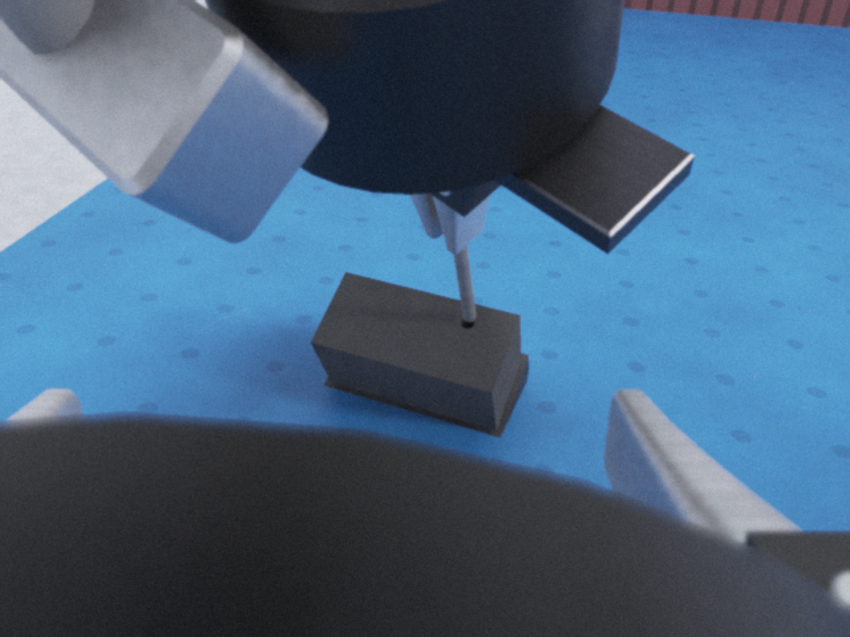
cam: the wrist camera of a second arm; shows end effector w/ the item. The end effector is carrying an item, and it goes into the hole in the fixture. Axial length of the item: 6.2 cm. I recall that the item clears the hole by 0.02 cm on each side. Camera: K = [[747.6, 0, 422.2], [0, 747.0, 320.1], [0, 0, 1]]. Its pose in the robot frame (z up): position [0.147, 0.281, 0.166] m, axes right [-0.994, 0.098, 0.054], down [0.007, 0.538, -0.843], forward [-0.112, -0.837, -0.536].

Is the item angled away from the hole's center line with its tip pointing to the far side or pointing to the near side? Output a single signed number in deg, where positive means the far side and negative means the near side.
0.0
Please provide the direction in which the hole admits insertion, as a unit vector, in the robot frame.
[-0.22, -0.42, -0.88]
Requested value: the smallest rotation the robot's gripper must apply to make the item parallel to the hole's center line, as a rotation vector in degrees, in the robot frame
[0, 0, 0]
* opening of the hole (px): x=467, y=322
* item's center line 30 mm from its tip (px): x=461, y=261
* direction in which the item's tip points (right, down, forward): [0.13, 0.51, 0.85]
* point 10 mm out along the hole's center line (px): x=465, y=306
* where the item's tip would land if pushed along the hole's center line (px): x=470, y=320
